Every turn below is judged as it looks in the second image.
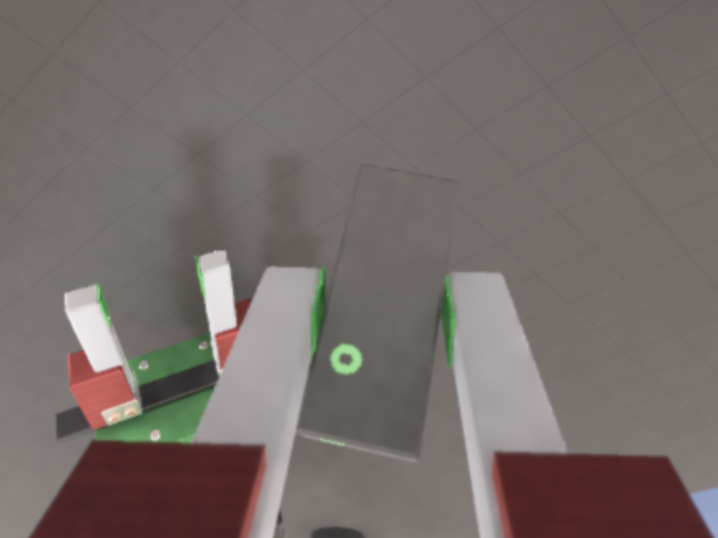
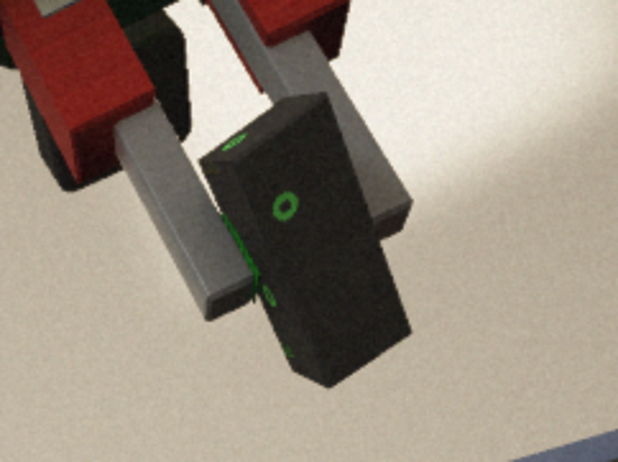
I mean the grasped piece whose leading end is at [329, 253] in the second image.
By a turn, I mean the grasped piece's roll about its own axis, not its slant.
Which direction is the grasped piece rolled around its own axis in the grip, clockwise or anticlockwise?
Anticlockwise
